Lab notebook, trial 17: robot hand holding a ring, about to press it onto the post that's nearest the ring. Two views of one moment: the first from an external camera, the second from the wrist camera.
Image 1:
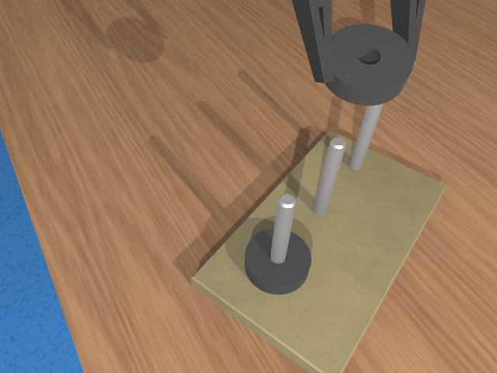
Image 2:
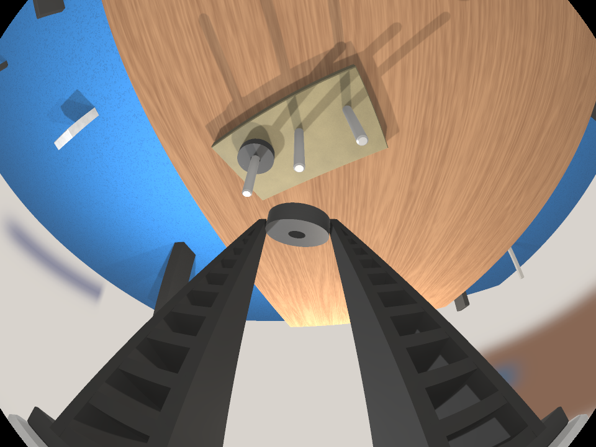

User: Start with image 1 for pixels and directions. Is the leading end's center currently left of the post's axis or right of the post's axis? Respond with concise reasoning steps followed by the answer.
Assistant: Leading end at (362, 72), post at (338, 141)
Gap along the axis ≈ 42.9 mm
Pushed straight on, it lands at (341, 146)
Its miss has a component of 4.8 px right
Scale that way ≈ 2.03 px/mm
Offset = 4.8 / 2.03 = 2.4 mm
Answer: Right
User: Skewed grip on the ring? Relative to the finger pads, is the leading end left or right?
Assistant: Right
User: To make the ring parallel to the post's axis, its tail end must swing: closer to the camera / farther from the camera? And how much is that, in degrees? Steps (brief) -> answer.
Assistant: If it were straight, the ring would be seen about 58° from end-on
It's seen about 44° from end-on
Its tail end leans 58 - 44 = 14° closer to the camera, so its leading end points farther from the camera
Answer: 14° farther
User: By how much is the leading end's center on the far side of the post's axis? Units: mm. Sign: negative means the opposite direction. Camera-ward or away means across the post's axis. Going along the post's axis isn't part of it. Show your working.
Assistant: Image 1: leading end at (362, 72), post at (338, 141)
Image 2: leading end at (299, 219), post at (299, 168)
Let g be the gap along the axis, d the offset away from image 1's camera, and s the offset to the right in image 1
s ≈ 2.4 mm
In image 1 it looks 30.2 mm out along the axis: 0.75 g + 0.66 d = 30.2
In image 2 it looks 28.5 mm out along the axis: 0.59 g - 0.59 d + 0.54 s = 28.5
Solving: g = 43.0 mm, d = -3.1 mm
Answer: -3.1
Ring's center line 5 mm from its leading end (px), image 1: (365, 63)
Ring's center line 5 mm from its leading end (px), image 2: (297, 227)
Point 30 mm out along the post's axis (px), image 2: (299, 198)
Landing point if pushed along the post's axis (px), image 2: (298, 172)
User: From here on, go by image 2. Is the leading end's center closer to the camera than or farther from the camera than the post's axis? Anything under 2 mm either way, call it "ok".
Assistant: Farther
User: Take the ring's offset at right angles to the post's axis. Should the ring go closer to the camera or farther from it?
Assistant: Closer
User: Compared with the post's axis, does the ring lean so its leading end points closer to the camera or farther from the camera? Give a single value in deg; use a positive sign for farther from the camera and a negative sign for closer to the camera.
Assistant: -12
